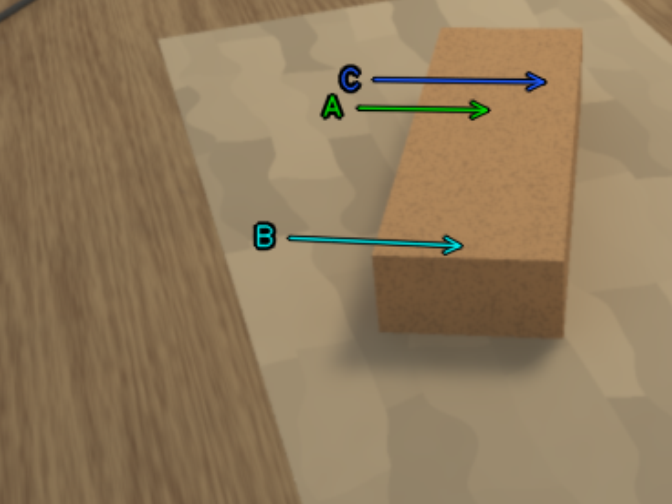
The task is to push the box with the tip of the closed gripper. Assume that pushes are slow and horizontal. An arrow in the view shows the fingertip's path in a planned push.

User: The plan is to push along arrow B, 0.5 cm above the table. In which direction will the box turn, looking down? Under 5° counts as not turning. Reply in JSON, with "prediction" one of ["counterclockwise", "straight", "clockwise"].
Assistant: {"prediction": "counterclockwise"}
